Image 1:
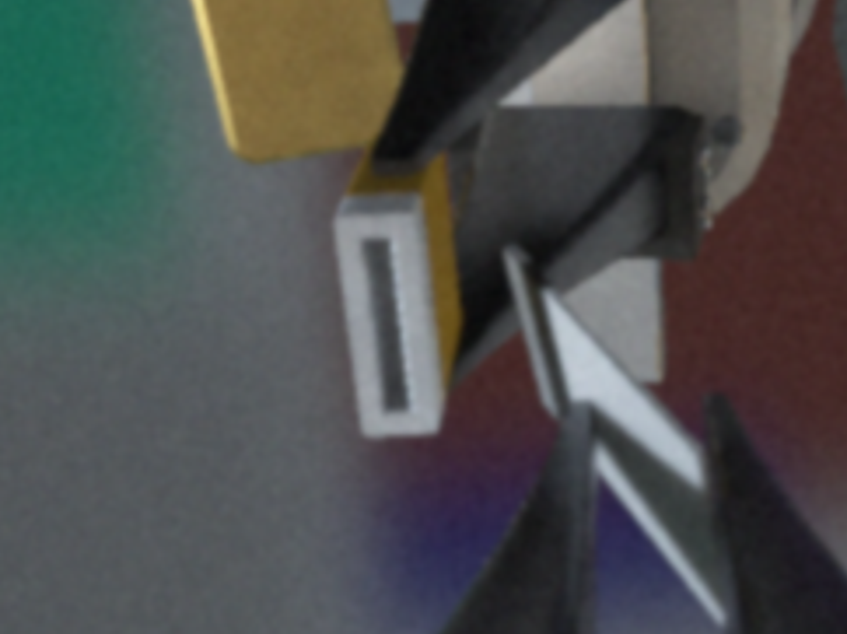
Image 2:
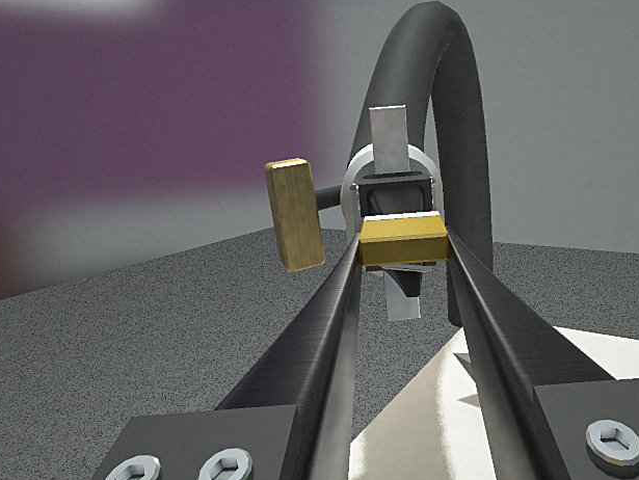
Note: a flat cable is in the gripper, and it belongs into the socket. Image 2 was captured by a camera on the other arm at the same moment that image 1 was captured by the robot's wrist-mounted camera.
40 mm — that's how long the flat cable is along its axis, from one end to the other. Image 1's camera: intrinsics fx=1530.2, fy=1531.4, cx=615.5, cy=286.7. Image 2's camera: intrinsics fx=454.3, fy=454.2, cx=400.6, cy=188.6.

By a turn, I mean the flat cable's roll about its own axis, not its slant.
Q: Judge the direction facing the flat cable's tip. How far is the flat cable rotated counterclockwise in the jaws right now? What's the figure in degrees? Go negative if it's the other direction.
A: -9
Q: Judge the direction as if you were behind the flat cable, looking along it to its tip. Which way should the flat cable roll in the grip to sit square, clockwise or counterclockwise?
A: clockwise
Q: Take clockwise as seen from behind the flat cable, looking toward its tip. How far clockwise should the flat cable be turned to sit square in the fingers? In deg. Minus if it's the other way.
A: 9
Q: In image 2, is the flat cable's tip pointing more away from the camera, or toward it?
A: toward
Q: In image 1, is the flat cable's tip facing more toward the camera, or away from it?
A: away
